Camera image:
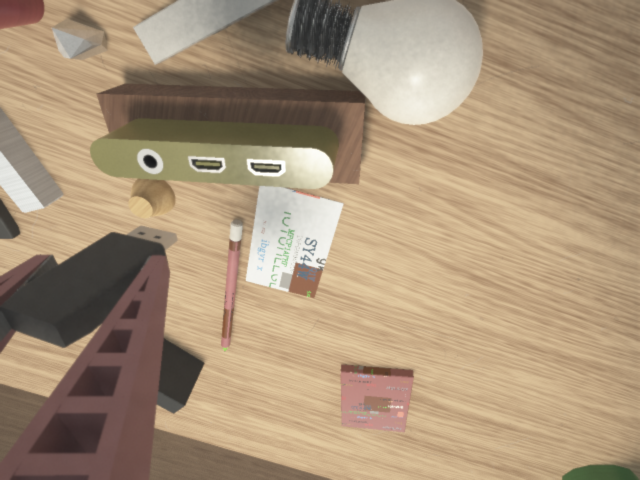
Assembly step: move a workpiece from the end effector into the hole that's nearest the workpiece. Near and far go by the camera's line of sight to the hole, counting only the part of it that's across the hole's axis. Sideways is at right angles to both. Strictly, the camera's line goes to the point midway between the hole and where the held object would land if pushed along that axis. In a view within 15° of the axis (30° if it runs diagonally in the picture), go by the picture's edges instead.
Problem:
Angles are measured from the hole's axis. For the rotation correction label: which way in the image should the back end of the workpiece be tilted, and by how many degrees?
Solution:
Right, 10°
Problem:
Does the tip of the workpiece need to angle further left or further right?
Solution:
Further left
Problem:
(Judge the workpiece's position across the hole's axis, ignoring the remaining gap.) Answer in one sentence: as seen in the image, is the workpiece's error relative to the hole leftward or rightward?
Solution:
Its error is rightward.
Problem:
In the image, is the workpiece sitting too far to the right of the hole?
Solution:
Yes
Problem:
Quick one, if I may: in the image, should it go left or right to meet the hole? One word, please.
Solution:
left
